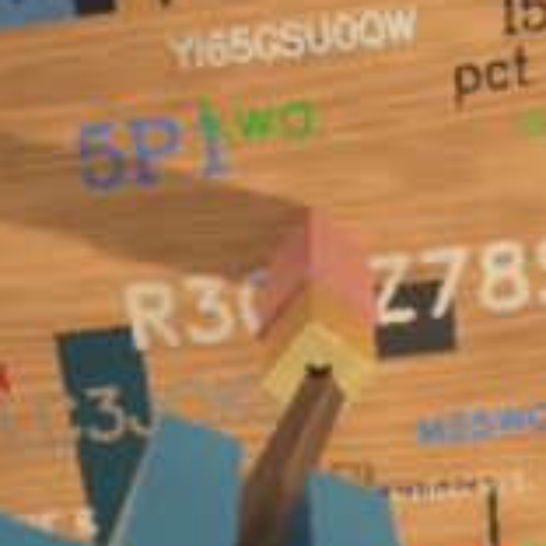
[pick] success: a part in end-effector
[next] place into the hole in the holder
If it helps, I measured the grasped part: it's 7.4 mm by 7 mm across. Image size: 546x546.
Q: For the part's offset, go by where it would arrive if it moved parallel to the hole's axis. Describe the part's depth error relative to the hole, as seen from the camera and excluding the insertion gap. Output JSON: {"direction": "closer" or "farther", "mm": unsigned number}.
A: {"direction": "closer", "mm": 5.1}
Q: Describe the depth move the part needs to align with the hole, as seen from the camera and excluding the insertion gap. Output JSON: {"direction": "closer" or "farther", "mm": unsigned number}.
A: {"direction": "farther", "mm": 5.1}
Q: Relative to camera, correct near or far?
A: Far
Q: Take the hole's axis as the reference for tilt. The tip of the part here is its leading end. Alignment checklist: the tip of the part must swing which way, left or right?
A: left
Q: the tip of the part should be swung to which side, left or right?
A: left
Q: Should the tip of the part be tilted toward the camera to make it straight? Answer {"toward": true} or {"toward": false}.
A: {"toward": true}
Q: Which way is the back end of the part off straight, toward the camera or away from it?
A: Toward the camera, by 3°.
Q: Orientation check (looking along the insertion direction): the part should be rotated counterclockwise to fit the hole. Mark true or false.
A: False
